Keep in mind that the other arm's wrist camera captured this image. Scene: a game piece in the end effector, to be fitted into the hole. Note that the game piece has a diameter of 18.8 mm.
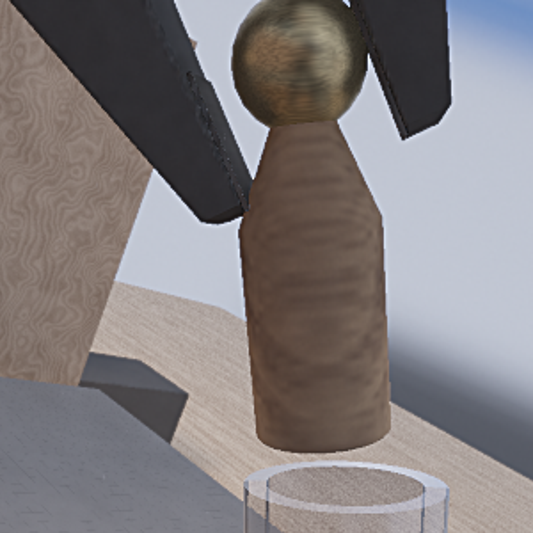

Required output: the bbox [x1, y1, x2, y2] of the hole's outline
[266, 466, 424, 506]
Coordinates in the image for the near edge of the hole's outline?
(345, 506)
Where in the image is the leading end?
(323, 432)
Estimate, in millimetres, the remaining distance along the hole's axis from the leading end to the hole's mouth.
6.2 mm
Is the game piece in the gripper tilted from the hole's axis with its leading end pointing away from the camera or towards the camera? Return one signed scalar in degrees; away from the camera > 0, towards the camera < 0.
7
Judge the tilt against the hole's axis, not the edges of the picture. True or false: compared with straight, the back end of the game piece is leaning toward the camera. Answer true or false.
true
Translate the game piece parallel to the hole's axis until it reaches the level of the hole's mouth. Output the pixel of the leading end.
(322, 475)
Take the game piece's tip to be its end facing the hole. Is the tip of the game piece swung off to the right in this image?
Yes.
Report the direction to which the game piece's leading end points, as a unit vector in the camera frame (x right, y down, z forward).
[0.10, 0.95, 0.29]
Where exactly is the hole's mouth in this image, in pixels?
(344, 484)
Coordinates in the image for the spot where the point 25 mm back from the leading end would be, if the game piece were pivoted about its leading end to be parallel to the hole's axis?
(327, 250)
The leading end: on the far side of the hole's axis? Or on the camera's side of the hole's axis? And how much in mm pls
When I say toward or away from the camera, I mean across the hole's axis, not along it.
4.4 mm to the far side
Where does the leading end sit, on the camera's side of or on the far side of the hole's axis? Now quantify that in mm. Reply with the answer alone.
4.4 mm to the far side
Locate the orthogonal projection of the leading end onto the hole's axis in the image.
(346, 439)
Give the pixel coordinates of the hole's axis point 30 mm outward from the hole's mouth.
(351, 259)
